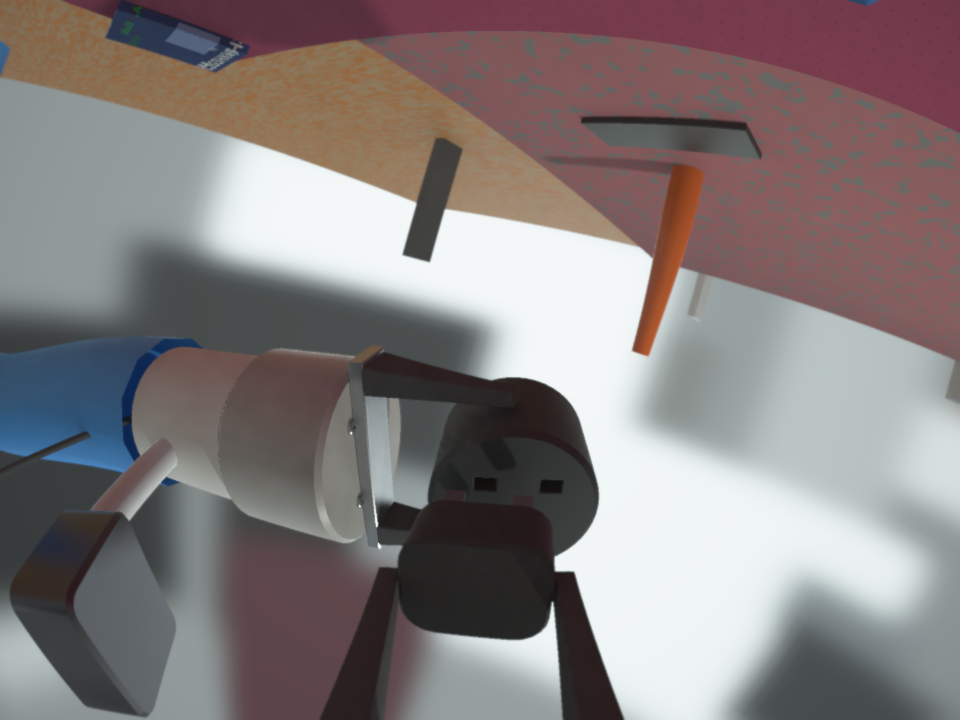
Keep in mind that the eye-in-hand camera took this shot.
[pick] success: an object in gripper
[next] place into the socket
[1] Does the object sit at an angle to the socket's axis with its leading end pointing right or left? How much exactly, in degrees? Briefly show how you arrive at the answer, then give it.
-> Leading end at (488, 522)
30 mm back along its center line: (478, 573)
If it were straight, that would be at (484, 586)
The difference has a component of 5.7 px left
At about 3.54 px/mm, that's 5.7 / 3.54 = 1.6 mm
Its rear end leans asin(1.6 / 30) = 3° that way, so its leading end points right
So: 3° right

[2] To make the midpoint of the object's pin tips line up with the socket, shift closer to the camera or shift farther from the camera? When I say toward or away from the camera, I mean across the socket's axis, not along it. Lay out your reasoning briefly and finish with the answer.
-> Leading end at (488, 522), socket at (516, 508)
Gap along the axis ≈ 5.0 mm
Pushed straight in, it lands at (489, 513)
Its miss has a component of 5.9 px farther from the camera
Scale that way ≈ 2.28 px/mm
Offset = 5.9 / 2.28 = 2.6 mm
So: Closer

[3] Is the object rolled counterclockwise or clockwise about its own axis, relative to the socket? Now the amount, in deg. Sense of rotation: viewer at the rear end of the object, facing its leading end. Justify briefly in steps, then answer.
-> Across its leading end, its midline runs from (446, 518) to (530, 525)
Matched to the socket, that would run from (446, 518) to (530, 525)
So it's rolled about 0°
So: 0°

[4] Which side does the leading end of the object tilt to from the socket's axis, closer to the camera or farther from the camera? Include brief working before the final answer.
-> Leading end at (488, 522)
30 mm back along its center line: (478, 573)
If it were straight, that would be at (484, 586)
The difference has a component of 11.3 px closer to the camera
At about 2.38 px/mm, that's 11.3 / 2.38 = 4.7 mm
Its rear end leans asin(4.7 / 30) = 9° that way, so its leading end points farther from the camera
So: Farther

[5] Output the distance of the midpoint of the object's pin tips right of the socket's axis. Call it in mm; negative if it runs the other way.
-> -9.3

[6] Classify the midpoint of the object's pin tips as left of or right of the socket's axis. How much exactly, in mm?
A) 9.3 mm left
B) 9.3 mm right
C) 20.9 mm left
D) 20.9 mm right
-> A

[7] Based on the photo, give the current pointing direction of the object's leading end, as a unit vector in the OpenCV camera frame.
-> [0.11, -0.18, 0.98]

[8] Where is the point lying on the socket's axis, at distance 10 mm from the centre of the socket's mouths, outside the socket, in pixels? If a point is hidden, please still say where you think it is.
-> (516, 526)
